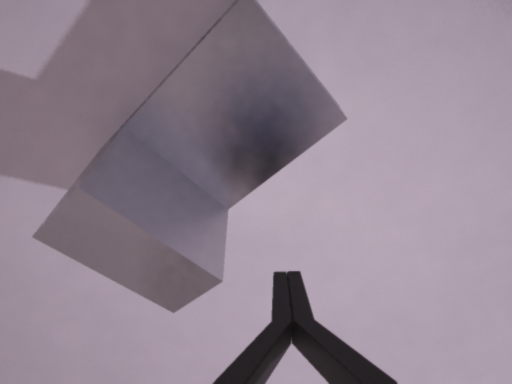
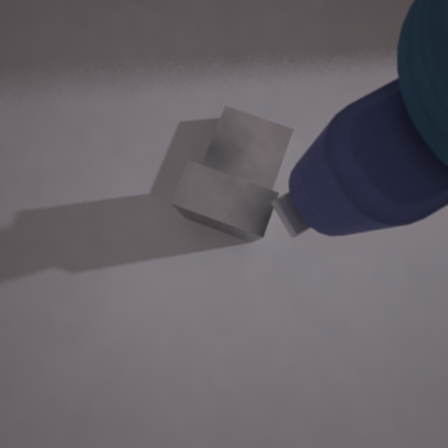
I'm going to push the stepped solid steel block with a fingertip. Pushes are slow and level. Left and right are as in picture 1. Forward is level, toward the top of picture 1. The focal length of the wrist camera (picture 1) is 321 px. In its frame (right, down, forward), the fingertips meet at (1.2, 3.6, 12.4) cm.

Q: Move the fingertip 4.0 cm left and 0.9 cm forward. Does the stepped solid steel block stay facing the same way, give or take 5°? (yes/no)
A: no
